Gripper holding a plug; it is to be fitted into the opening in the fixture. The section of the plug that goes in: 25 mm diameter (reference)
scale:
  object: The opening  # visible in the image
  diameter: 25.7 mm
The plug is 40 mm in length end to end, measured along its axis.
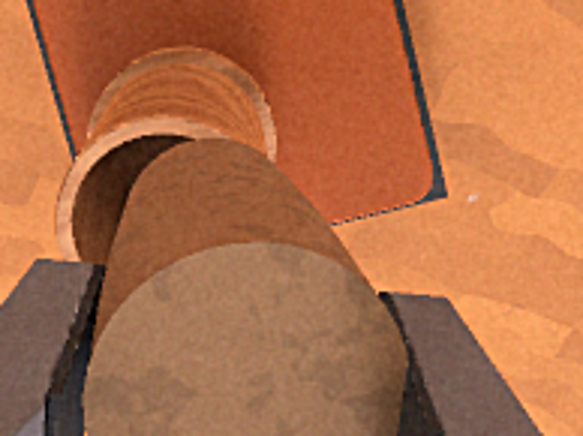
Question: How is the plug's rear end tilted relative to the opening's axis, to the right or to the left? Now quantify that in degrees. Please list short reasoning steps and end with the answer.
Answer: Leading end at (210,221)
30 mm back along its center line: (236,339)
If it were straight, that would be at (202,336)
The difference has a component of 34.5 px to the right
At about 11.0 px/mm, that's 34.5 / 11.0 = 3.1 mm
Its rear end leans asin(3.1 / 30) = 6° that way, so its leading end points to the left
So: Right, 6 deg
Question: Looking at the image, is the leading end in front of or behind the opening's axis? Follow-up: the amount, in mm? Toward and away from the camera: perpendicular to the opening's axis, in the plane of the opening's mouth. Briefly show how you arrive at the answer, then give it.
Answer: Leading end at (210,221), opening at (164,224)
Gap along the axis ≈ 13.4 mm
Pushed straight in, it lands at (213,187)
Its miss has a component of 43.3 px toward the viewer
Scale that way ≈ 7.01 px/mm
Offset = 43.3 / 7.01 = 6.2 mm
So: In front, 6.2 mm
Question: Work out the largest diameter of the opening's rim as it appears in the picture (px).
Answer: 186 px
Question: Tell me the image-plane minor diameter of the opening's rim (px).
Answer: 177 px
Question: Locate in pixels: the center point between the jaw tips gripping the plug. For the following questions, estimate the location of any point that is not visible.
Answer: (236,342)
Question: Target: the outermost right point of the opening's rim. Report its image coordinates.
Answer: (256,237)
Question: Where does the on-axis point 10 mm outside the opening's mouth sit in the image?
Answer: (158,251)
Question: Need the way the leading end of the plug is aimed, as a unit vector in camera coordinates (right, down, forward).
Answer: [-0.10, -0.16, 0.98]
